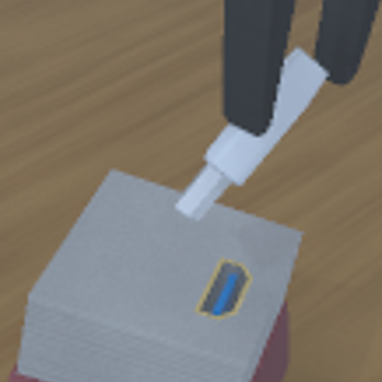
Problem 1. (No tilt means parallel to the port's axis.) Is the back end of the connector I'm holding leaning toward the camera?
No.
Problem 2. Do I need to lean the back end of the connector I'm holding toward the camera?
Yes.
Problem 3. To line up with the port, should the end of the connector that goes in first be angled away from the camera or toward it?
away
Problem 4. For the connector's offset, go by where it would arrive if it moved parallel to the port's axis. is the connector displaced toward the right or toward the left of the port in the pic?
toward the left
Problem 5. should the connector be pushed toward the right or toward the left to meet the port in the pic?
toward the right
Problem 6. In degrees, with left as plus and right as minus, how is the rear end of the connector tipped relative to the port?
-26°
